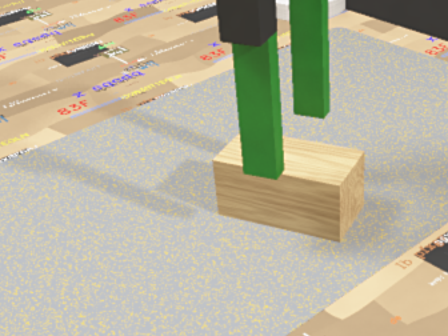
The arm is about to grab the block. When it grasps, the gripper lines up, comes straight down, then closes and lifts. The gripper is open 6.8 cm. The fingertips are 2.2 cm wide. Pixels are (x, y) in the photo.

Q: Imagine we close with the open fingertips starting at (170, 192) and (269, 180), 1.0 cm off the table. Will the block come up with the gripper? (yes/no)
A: no
